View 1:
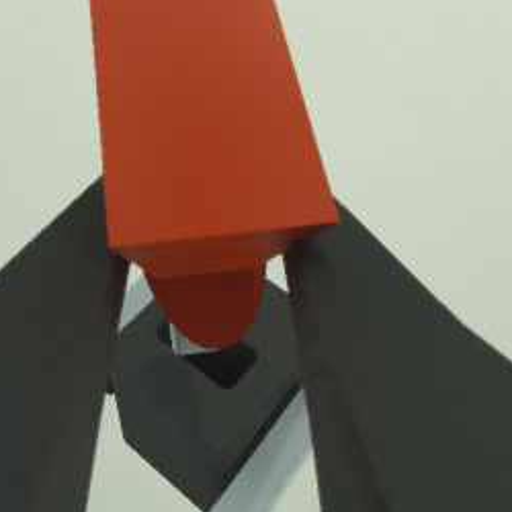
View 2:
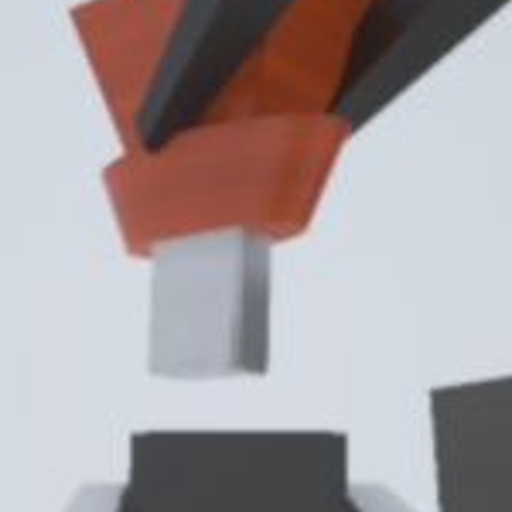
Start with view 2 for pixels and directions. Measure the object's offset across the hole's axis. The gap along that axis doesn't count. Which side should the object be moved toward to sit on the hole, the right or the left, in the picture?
right
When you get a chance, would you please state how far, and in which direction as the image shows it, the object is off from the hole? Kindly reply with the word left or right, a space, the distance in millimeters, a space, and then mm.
left 3.5 mm
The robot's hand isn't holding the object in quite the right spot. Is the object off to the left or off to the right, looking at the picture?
It's off to the left.
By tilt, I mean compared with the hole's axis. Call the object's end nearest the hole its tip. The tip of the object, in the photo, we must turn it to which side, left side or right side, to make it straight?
right
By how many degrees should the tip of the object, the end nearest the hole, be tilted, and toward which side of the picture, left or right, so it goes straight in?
2° to the right
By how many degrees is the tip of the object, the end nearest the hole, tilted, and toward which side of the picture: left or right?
2° to the left
